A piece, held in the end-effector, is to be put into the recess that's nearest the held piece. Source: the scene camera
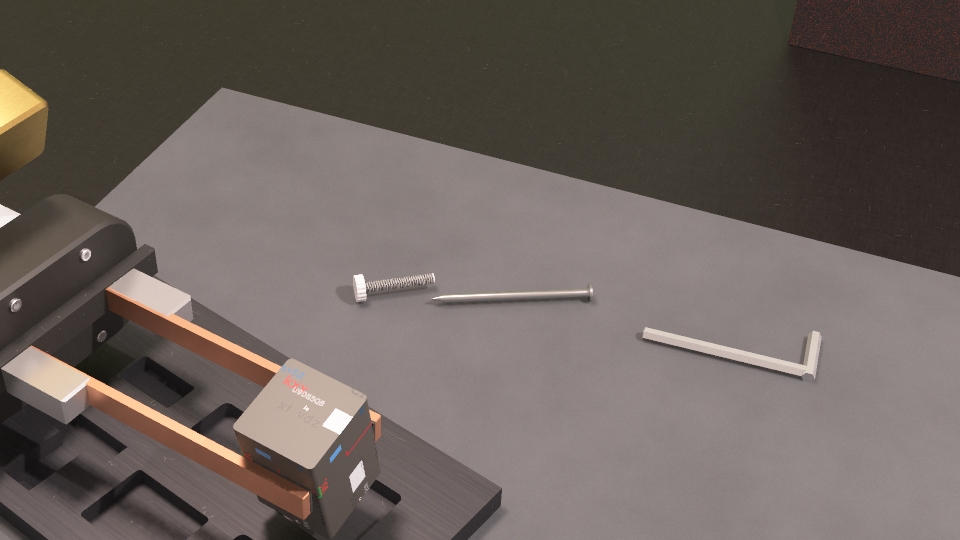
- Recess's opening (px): (338, 502)
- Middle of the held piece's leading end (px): (319, 484)
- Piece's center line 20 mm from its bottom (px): (311, 455)
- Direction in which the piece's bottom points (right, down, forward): [0.03, 0.63, 0.77]
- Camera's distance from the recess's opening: 46.8 cm
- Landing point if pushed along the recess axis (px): (321, 509)

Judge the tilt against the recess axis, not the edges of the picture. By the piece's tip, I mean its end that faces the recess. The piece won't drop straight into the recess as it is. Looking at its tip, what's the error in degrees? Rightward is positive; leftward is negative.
+6°

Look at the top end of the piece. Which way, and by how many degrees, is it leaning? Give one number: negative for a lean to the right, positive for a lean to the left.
+6°

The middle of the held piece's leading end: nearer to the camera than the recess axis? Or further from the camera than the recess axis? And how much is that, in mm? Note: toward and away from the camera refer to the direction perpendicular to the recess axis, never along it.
2.7 mm nearer

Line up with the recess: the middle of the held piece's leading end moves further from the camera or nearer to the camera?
Further

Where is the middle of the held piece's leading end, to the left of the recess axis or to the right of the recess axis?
Left

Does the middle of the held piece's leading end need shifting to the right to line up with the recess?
Yes

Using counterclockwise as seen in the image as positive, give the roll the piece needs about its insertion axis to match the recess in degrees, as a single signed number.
-6

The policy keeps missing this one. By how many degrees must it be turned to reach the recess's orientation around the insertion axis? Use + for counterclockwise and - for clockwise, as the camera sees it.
-6°

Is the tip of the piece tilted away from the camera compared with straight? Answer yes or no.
yes
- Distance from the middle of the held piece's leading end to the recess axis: 6.7 mm
